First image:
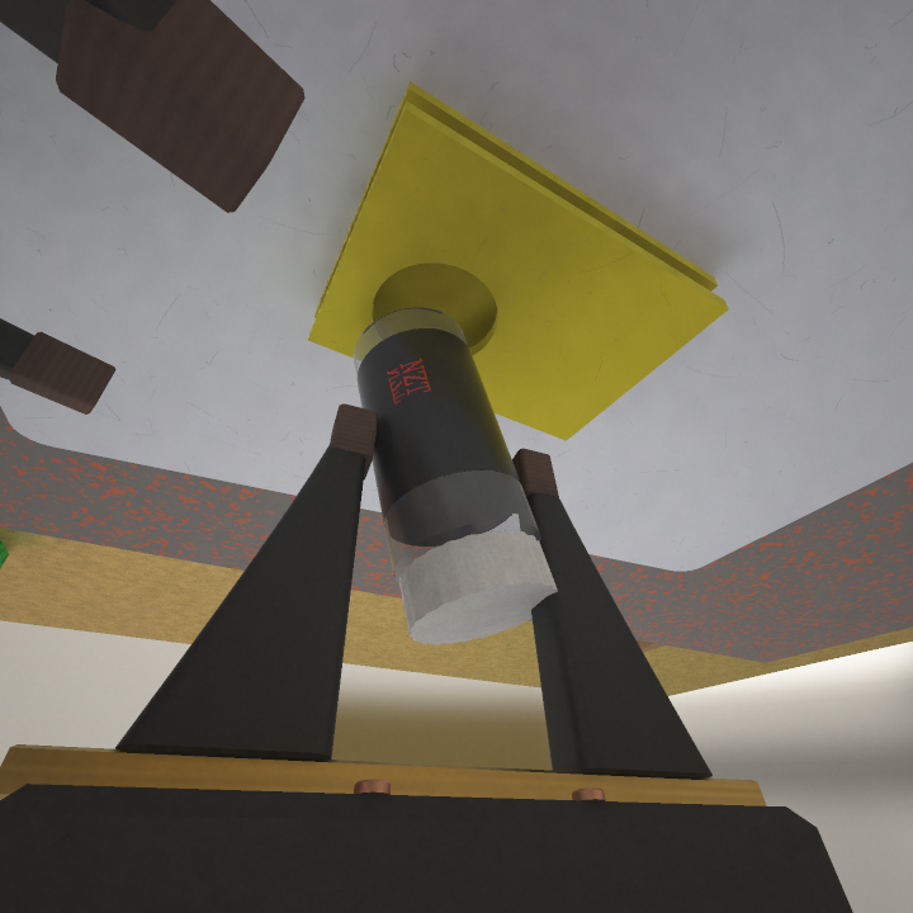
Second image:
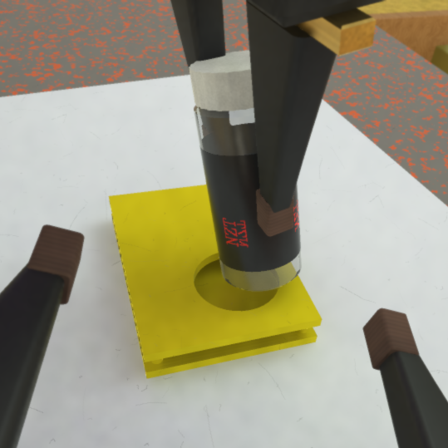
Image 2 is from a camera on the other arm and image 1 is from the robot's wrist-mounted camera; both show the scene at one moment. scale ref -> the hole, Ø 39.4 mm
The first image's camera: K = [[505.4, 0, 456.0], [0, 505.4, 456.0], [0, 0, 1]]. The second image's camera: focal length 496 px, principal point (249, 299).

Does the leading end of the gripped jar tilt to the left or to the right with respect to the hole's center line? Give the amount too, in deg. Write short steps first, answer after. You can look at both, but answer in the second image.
Leading end at (262, 270)
50 mm back along its center line: (249, 164)
If it were straight, that would be at (274, 174)
The difference has a component of 25.8 px to the left
At about 2.6 px/mm, that's 25.8 / 2.6 = 9.9 mm
Its tail end leans asin(9.9 / 50) = 11° that way, so its leading end points to the right
=> Right, 11°

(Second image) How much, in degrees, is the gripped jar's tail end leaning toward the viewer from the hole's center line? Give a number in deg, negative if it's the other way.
-10

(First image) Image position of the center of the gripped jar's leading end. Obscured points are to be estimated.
(409, 350)

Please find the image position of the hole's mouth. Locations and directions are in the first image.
(435, 318)

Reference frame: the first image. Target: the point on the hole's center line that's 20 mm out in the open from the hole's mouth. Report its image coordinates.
(432, 363)

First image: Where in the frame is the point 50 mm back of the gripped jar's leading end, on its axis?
(445, 478)

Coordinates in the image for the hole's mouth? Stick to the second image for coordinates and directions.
(236, 279)

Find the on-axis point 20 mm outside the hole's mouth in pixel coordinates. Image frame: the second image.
(239, 245)

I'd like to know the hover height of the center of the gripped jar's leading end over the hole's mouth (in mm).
6.3 mm

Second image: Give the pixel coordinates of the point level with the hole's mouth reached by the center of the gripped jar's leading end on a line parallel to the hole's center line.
(260, 280)

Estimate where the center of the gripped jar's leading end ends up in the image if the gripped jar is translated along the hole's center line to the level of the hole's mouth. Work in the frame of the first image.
(410, 337)
